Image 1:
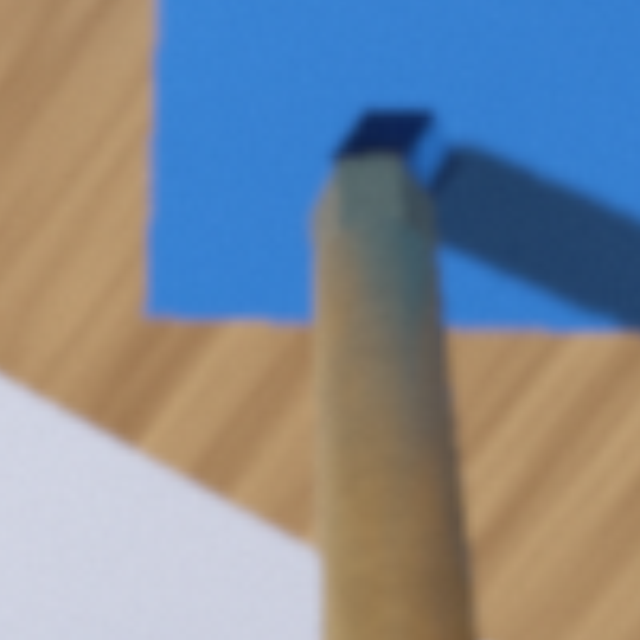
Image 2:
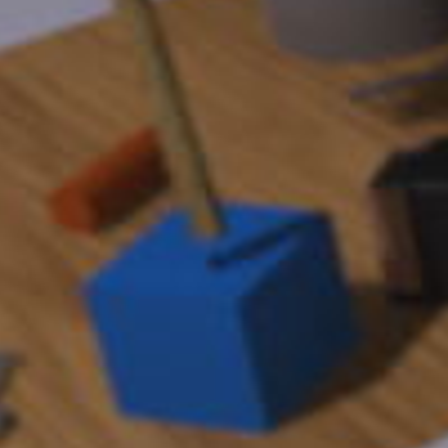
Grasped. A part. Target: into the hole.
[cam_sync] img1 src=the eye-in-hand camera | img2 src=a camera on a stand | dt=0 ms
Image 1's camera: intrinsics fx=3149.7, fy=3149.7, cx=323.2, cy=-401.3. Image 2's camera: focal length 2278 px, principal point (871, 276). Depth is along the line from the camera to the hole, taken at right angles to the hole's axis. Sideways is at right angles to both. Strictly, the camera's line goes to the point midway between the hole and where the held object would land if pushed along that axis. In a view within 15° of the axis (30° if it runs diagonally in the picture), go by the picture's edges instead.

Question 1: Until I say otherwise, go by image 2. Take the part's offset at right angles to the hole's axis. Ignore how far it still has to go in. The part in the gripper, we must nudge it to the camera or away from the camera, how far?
Away from the camera, 1 mm.
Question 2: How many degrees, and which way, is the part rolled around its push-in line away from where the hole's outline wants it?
9° counterclockwise.
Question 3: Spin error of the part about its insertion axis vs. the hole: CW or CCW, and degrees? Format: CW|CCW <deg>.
CCW 9
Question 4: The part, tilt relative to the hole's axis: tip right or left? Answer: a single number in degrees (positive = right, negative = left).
4
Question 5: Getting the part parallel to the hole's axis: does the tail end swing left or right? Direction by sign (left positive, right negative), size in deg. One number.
-4
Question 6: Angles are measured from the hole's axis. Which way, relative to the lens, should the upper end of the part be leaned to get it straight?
Toward the lens
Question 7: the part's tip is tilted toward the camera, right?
yes
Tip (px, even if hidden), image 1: (372, 203)
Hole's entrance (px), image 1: (395, 159)
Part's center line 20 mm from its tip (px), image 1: (382, 363)
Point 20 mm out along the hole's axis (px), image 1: (410, 331)
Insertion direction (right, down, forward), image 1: [-0.02, -0.33, 0.94]
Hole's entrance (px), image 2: (225, 260)
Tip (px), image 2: (211, 236)
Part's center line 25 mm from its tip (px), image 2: (175, 130)
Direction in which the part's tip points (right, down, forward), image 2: [0.15, 0.87, 0.48]
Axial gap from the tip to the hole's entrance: 7 mm
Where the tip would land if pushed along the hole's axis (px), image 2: (218, 264)
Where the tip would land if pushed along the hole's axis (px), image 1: (368, 148)
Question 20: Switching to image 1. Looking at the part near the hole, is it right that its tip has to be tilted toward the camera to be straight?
Yes
